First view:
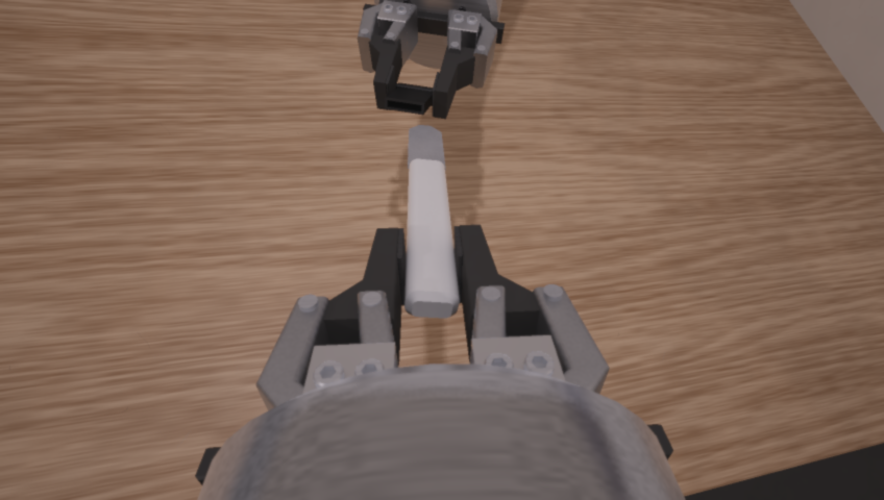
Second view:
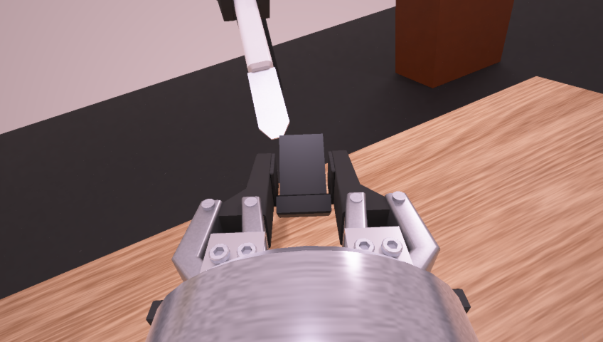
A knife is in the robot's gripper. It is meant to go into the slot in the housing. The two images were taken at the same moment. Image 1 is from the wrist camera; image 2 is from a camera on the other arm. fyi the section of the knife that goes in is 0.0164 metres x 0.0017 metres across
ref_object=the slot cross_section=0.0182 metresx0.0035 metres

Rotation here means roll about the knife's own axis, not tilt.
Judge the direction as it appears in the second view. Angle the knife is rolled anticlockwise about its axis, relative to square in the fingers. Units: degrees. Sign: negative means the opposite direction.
8.1
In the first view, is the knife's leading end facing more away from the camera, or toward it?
Away
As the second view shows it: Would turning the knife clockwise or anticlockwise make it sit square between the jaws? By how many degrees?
Clockwise, 8.1°
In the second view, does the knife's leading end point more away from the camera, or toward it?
Toward
